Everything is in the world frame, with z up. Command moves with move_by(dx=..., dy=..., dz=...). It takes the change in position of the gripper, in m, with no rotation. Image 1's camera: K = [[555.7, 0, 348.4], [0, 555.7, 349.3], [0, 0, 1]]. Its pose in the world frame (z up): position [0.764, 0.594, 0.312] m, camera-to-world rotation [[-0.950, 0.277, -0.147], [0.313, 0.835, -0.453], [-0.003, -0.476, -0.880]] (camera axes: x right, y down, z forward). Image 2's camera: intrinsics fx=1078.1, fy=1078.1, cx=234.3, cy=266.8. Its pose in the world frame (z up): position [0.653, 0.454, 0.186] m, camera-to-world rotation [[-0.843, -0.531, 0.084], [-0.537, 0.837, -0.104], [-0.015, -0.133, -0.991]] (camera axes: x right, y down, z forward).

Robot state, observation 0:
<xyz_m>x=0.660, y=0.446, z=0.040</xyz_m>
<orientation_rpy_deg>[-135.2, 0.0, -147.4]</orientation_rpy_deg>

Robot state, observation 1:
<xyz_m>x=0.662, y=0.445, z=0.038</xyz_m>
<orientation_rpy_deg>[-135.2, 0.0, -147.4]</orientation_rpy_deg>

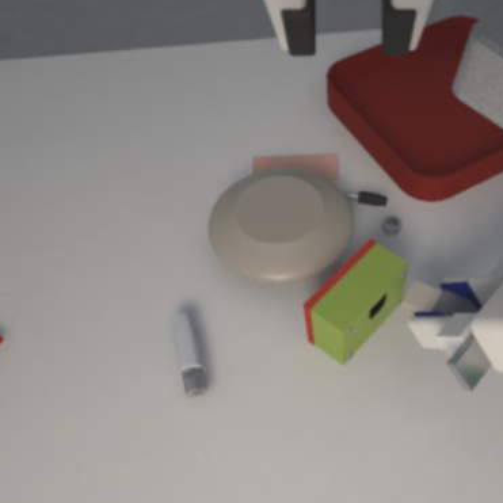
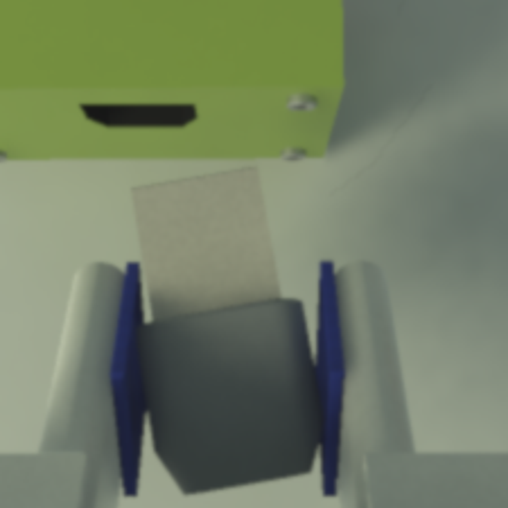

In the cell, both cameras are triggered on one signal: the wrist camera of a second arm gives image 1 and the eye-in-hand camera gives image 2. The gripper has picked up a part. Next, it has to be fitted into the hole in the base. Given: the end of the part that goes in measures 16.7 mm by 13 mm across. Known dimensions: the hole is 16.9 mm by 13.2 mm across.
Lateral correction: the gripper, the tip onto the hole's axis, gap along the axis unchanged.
move_by(dx=0.008, dy=0.005, dz=-0.014)

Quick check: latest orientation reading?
[-135.2, 0.0, -147.4]

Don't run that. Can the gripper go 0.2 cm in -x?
move_by(dx=-0.002, dy=0.000, dz=0.000)
